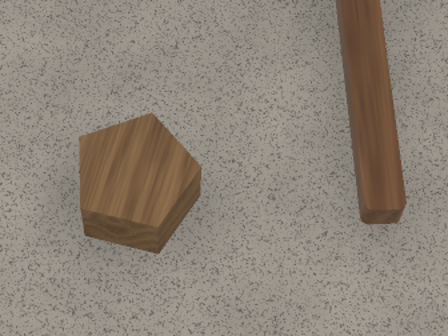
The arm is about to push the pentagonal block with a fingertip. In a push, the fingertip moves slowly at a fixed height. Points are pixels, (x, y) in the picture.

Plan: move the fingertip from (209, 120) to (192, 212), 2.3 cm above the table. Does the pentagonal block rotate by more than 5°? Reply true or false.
true
